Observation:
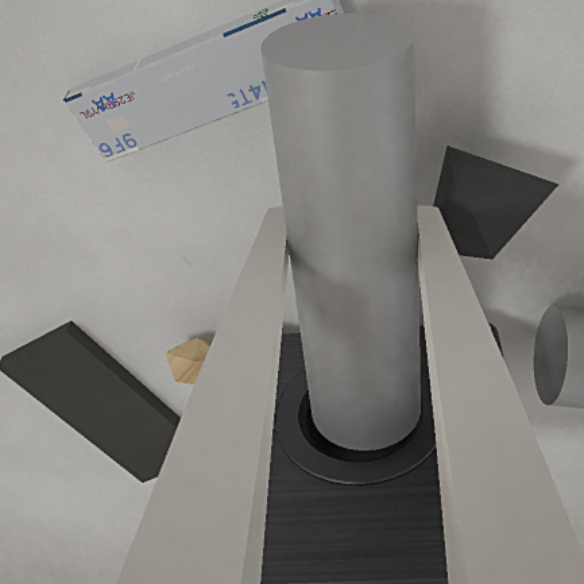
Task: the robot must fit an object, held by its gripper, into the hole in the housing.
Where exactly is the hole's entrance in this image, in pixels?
[360, 410]
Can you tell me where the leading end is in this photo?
[366, 407]
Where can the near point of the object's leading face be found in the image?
[371, 450]
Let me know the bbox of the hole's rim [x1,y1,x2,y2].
[305, 369, 415, 455]
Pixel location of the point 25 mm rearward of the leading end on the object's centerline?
[360, 338]
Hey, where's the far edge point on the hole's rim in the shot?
[355, 370]
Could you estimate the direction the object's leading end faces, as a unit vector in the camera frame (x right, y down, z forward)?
[0.08, 0.81, 0.59]
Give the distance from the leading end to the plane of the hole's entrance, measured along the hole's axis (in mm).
2.5
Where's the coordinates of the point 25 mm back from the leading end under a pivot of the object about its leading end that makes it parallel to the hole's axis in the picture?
[358, 341]
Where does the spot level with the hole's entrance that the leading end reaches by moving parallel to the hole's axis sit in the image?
[366, 413]
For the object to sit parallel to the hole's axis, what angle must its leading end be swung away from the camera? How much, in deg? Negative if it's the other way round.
2
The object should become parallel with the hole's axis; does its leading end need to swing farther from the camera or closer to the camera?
Farther
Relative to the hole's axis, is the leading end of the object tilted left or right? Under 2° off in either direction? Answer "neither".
neither
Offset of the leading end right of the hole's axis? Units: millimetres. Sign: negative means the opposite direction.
1.7
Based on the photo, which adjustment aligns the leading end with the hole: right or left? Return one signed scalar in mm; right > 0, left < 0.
-1.7
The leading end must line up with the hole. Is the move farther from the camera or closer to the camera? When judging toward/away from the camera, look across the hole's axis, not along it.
Farther
